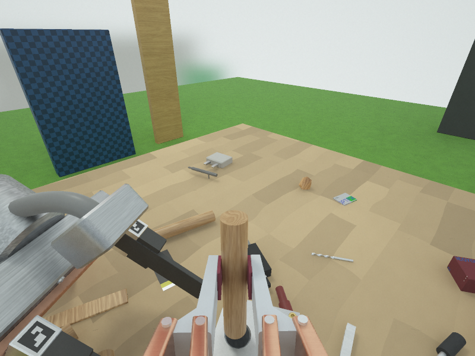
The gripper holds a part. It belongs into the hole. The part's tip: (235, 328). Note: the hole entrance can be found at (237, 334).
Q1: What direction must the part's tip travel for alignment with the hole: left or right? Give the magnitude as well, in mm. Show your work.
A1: Lower end at (235, 328), hole at (237, 334)
Gap along the axis ≈ 6.3 mm
Pushed straight in, it lands at (235, 332)
Its miss has a component of 2.6 px left
Scale that way ≈ 1.31 px/mm
Offset = 2.6 / 1.31 = 2.0 mm
Answer: 2.0 mm right

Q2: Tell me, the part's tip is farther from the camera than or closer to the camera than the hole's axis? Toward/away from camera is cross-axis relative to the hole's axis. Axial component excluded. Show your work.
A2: Lower end at (235, 328), hole at (237, 334)
Gap along the axis ≈ 6.3 mm
Pushed straight in, it lands at (235, 332)
Its miss has a component of 1.5 px farther from the camera
Scale that way ≈ 1.35 px/mm
Offset = 1.5 / 1.35 = 1.1 mm
Answer: farther

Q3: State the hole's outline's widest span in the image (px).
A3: 25

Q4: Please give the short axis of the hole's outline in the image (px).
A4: 24

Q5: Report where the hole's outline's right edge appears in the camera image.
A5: (249, 334)

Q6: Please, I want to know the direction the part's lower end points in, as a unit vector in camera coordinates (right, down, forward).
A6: [0.00, 0.92, 0.40]

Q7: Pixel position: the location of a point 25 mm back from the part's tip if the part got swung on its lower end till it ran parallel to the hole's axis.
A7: (234, 307)

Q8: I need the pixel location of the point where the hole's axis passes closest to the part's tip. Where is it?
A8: (237, 329)
